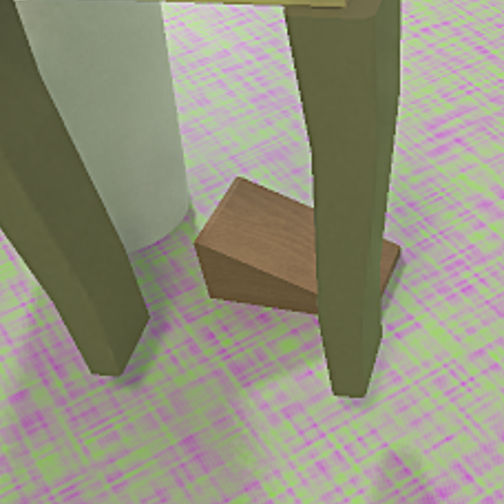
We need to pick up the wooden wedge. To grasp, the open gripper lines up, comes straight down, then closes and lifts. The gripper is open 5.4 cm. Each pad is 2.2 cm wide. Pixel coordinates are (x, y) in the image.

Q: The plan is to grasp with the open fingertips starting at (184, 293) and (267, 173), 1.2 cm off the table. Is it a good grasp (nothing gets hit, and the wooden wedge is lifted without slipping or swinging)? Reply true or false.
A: true
